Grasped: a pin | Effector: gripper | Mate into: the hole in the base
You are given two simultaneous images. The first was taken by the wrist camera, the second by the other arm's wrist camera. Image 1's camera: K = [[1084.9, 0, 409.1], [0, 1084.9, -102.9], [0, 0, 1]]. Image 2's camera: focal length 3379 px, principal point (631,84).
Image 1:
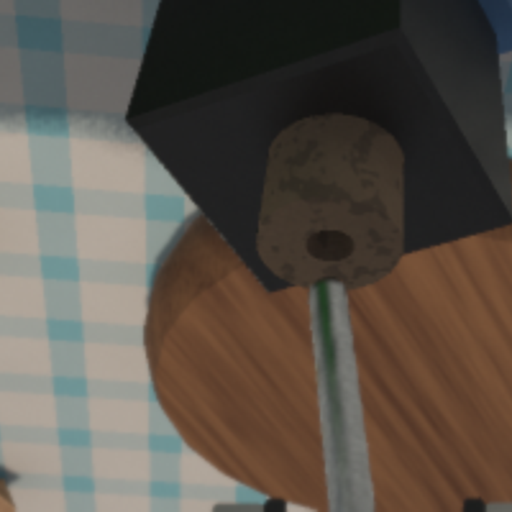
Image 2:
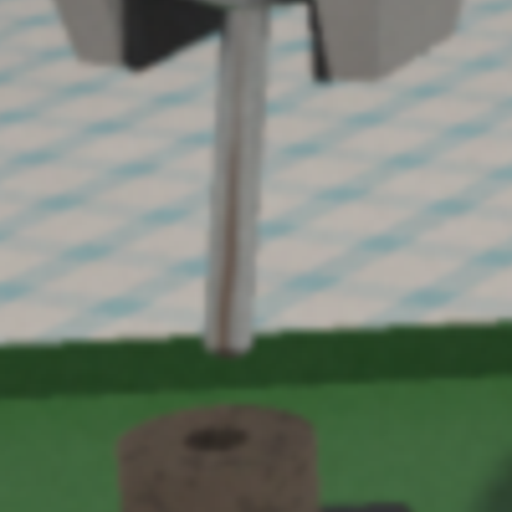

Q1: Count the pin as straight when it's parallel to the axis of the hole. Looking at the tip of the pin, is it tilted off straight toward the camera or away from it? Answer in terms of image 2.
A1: Away
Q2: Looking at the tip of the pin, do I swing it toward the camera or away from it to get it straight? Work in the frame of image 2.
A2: Toward
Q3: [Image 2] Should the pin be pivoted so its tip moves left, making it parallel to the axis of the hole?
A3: no
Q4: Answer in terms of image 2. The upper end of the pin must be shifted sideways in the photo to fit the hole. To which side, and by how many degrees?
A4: Left, 7°
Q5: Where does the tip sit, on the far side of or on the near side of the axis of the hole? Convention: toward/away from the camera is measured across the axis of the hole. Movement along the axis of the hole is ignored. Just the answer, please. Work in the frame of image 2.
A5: far side
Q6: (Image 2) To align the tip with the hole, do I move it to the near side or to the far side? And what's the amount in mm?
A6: near side, 3 mm
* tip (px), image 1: (326,279)
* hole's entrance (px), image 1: (330,245)
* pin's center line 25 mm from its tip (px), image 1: (350,493)
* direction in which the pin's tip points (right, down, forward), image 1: [-0.16, -0.60, 0.78]
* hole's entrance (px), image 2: (216,439)
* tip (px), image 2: (226,355)
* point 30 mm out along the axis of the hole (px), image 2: (194,133)
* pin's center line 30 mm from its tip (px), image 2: (243,60)
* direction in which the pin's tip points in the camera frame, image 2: [-0.10, 0.93, 0.36]
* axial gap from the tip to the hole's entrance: 7 mm
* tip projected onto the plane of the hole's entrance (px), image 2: (231,428)
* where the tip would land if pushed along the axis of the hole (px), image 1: (329,230)
